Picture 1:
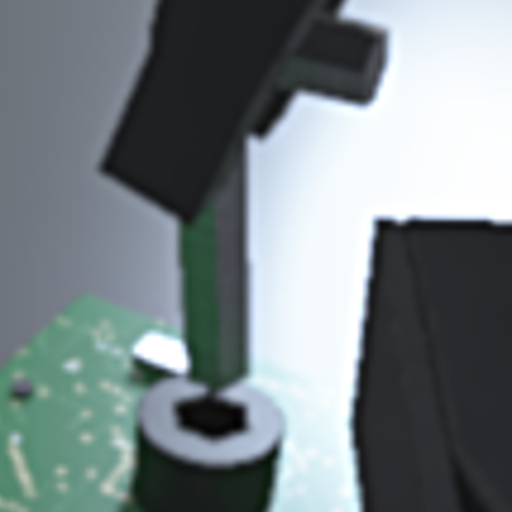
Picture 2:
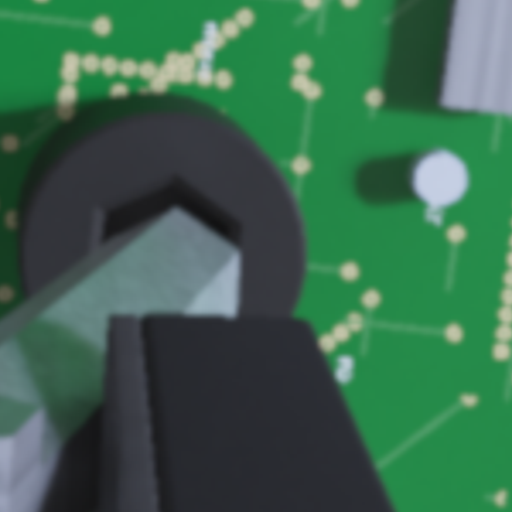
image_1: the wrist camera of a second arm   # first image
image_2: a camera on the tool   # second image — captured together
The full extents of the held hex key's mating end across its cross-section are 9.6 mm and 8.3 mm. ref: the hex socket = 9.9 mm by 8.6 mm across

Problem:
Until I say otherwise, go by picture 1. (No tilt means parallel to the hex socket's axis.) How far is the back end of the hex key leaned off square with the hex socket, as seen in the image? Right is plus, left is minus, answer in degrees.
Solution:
-6°

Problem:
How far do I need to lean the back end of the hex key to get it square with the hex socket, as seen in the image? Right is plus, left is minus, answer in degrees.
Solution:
6°

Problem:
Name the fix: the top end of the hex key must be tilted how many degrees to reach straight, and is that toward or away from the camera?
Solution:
14 degrees away from the camera

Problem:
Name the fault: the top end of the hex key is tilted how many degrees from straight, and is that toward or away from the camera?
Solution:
14 degrees toward the camera

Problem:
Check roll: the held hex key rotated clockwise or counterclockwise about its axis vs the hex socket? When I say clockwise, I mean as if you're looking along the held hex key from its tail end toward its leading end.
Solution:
Counterclockwise

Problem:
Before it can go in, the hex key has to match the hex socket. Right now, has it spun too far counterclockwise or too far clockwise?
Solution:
counterclockwise
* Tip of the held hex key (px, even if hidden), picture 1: x=217, y=368
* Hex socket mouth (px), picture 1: x=211, y=416
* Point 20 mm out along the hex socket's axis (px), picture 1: x=227, y=290
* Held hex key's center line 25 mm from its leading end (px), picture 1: x=212, y=231
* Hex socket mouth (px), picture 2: x=163, y=257
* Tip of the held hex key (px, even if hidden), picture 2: x=173, y=281
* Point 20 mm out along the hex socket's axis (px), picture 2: x=191, y=325
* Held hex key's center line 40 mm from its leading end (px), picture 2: x=22, y=429
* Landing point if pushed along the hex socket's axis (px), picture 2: x=163, y=257
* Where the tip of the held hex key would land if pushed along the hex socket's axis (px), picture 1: x=211, y=416

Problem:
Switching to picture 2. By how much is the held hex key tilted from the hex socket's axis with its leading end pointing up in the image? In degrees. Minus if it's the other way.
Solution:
-2
